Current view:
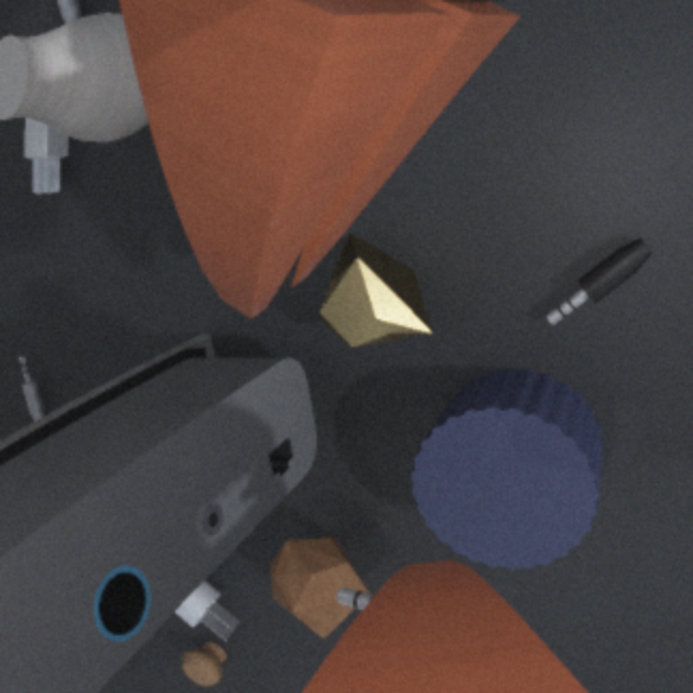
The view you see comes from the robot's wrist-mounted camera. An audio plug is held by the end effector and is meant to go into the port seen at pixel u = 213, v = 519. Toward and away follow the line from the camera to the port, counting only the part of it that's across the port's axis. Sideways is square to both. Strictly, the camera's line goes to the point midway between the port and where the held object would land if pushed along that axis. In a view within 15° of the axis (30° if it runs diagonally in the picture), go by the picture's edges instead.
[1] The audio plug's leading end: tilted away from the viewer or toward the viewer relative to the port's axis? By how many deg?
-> Unclear from this view: somewhere between 1° toward and 33° away. A closer look or another angle would help.
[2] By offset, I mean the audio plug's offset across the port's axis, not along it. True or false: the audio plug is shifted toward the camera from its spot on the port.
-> True
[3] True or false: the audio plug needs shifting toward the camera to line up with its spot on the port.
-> False
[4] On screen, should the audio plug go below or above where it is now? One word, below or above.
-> above
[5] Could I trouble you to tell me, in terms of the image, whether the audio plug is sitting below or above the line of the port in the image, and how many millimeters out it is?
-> Below, 11.3 mm
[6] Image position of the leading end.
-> (340, 594)
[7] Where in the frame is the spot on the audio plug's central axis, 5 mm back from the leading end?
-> (361, 600)
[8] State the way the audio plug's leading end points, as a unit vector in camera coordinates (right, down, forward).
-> [-0.86, -0.04, 0.50]
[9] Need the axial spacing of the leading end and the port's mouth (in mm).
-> 43.7
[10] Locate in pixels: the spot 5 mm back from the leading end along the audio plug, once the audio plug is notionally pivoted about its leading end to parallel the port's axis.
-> (363, 598)
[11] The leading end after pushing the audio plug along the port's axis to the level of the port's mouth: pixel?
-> (176, 557)
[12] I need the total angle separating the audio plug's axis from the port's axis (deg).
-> 9
